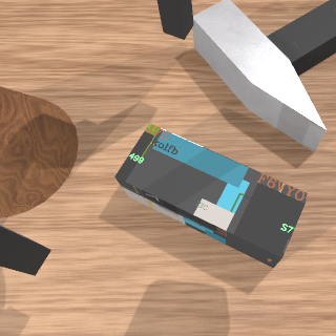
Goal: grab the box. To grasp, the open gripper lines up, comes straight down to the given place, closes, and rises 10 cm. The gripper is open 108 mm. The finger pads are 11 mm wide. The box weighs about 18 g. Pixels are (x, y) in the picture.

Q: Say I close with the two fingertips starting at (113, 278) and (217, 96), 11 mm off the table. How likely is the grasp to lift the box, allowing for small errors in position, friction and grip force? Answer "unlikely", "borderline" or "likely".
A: likely
